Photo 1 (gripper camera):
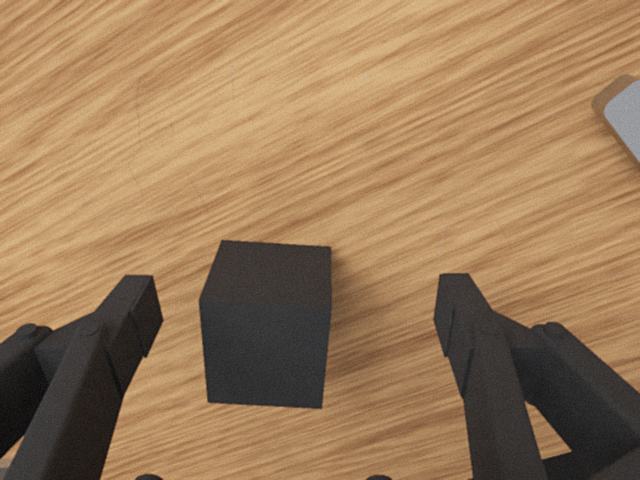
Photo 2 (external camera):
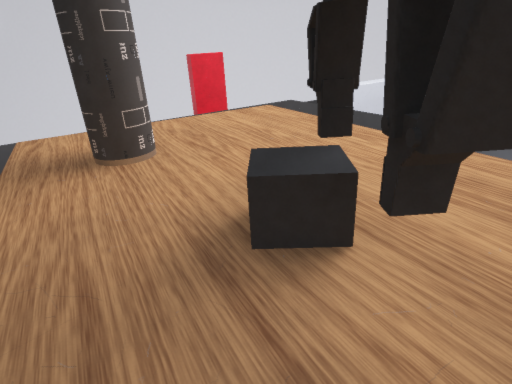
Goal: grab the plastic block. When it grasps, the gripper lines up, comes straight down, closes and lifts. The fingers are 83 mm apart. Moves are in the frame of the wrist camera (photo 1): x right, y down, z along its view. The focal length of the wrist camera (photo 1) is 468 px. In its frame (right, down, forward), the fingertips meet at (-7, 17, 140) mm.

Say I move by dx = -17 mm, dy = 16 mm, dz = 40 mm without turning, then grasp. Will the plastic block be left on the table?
No
